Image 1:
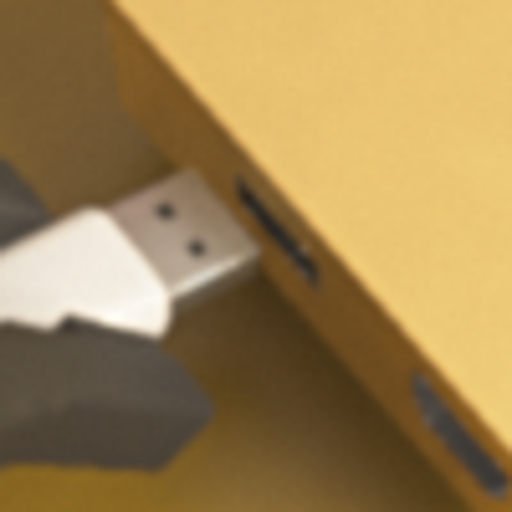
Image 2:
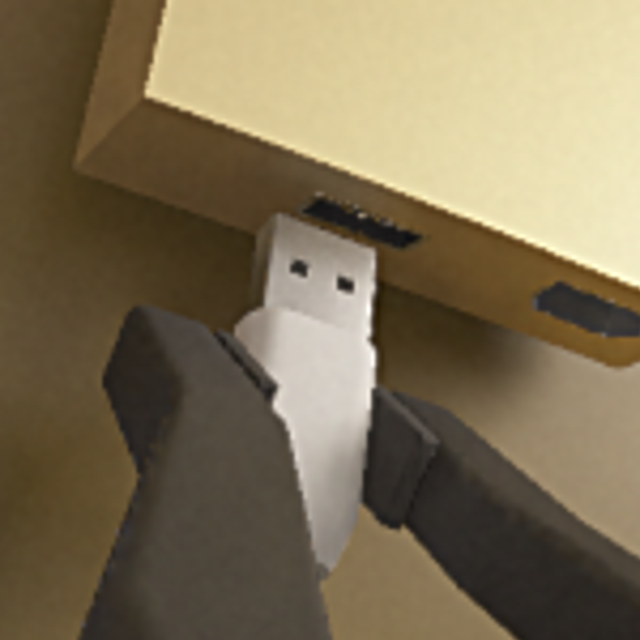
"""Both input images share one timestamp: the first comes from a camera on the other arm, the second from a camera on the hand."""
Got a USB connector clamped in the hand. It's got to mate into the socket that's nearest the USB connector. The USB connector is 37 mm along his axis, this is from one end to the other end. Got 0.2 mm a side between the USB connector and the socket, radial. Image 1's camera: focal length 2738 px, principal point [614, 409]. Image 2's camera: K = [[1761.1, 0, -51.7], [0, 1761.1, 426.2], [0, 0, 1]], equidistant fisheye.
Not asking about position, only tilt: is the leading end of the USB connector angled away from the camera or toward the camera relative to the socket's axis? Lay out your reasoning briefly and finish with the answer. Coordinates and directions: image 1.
If it were straight, the USB connector would be seen about 75° from end-on
It's seen about 65° from end-on
Its tail end leans 75 - 65 = 10° toward the camera, so its leading end points away from the camera
So: away
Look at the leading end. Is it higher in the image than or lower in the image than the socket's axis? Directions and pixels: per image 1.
higher
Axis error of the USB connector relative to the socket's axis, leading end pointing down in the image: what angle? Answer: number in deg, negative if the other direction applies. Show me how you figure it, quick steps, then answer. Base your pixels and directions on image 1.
Leading end at [224, 220]
20 mm back along its center line: [59, 303]
If it were straight, that would be at [61, 326]
The difference has a component of 20.4 px up in the image
At about 10.18 px/mm, that's 20.4 / 10.18 = 2.0 mm
Its tail end leans asin(2.0 / 20) = 6° that way, so its leading end points down in the image
So: 6
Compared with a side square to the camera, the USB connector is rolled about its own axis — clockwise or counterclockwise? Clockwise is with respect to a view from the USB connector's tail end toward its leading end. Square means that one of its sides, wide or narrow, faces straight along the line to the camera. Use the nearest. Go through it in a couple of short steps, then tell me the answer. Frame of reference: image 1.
Across its leading end, its midline runs from [189, 179] to [258, 261]
Square to the camera, that would run from [196, 167] to [251, 272]
So it's rolled about 28° counterclockwise
So: counterclockwise
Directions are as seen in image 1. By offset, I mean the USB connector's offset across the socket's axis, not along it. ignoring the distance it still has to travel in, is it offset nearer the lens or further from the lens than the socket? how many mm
further from the lens, 2.2 mm
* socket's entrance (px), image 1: [278, 232]
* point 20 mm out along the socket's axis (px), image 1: [117, 339]
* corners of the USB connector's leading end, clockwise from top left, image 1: [192, 166], [261, 248], [256, 274], [187, 192]
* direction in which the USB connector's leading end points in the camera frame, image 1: [0.74, -0.44, 0.51]
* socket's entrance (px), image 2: [362, 224]
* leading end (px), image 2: [317, 240]
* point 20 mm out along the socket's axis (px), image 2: [328, 402]
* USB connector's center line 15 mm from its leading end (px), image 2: [302, 364]
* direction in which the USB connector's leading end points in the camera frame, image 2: [0.20, -0.88, 0.44]
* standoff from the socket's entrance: 3.4 mm
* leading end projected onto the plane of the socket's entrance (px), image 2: [323, 210]
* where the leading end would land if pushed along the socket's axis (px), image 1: [251, 202]
